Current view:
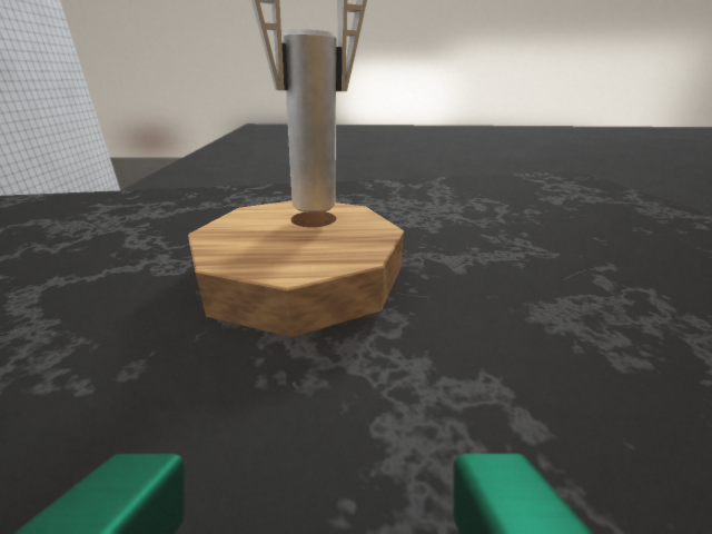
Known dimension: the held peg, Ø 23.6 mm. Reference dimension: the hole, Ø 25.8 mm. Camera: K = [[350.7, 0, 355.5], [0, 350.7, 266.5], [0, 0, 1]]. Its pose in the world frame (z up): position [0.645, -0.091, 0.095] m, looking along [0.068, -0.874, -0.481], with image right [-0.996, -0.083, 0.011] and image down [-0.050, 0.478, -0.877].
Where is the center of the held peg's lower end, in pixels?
(313, 207)
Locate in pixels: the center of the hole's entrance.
(313, 218)
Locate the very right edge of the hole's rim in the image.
(336, 217)
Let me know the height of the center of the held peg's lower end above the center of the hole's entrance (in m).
0.0076 m
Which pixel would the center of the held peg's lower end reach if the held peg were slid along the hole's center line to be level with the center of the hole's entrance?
(314, 220)
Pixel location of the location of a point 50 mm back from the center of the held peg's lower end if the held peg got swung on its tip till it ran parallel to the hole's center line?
(309, 107)
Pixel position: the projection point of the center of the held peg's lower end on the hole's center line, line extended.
(313, 205)
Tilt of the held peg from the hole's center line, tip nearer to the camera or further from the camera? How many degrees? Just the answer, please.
further, 0.2 degrees
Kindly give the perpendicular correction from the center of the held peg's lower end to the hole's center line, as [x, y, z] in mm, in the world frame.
[0.9, -2.0, 0.0]
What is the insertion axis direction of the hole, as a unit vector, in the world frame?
[0.00, 0.00, -1.00]
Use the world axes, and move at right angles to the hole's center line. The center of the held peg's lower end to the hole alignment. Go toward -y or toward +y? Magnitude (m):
-y, 0.0020 m
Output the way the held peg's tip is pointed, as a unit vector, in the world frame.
[0.02, 0.00, -1.00]
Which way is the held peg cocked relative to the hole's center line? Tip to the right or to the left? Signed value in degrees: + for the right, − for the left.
-1.4
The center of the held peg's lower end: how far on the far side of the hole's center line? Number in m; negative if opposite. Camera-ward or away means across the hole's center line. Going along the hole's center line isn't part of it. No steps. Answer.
-0.0022
